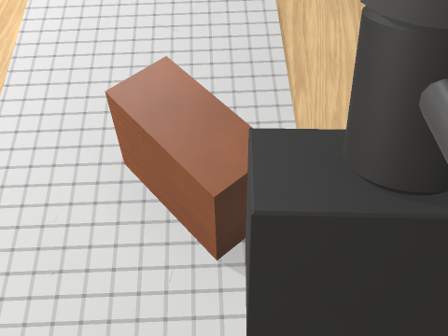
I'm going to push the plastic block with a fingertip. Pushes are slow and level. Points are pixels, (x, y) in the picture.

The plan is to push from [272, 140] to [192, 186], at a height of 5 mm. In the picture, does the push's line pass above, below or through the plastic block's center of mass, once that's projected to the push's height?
Through it

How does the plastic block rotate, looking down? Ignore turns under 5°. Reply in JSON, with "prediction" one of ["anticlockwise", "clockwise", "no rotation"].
{"prediction": "no rotation"}
